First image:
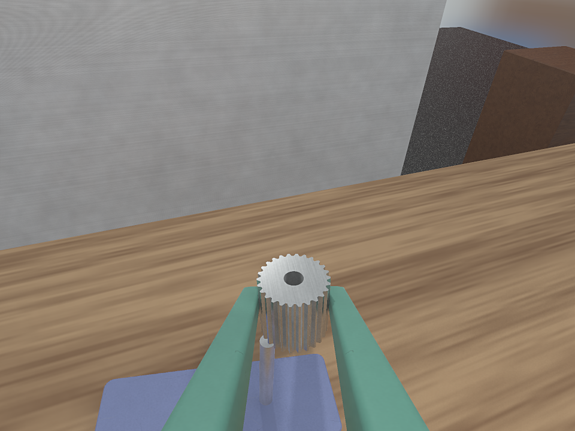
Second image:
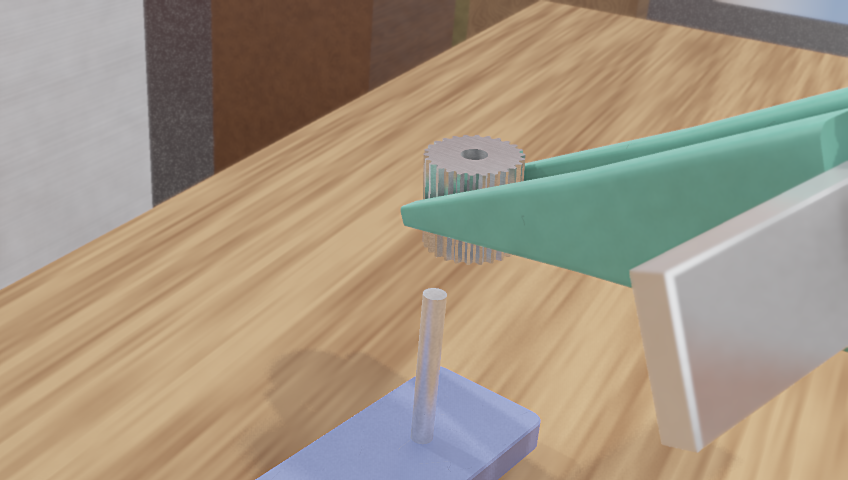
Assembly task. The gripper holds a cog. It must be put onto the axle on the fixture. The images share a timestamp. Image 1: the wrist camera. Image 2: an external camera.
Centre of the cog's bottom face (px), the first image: (294, 324)
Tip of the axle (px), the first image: (267, 340)
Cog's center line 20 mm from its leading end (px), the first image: (293, 282)
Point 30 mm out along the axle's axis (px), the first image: (269, 284)
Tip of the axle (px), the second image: (434, 294)
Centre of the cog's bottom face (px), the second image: (471, 240)
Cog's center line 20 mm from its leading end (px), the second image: (474, 162)
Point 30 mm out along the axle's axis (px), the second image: (445, 176)
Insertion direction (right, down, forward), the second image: [-0.07, 0.89, 0.45]
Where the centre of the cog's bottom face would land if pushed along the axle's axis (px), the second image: (466, 286)
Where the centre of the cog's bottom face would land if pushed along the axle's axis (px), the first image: (292, 345)

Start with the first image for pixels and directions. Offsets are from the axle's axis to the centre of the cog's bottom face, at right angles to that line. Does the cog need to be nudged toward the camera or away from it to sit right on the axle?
Away from it

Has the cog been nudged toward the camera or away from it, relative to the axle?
Toward it

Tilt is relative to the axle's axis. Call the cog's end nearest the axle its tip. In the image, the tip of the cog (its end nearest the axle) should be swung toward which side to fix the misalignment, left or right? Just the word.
left

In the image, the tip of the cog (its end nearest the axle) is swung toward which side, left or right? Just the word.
right

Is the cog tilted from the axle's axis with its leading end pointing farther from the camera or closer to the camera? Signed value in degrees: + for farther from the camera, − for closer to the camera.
-1

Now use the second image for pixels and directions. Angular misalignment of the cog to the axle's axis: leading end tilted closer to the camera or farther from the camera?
Farther

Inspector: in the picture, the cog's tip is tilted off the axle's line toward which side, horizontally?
Right
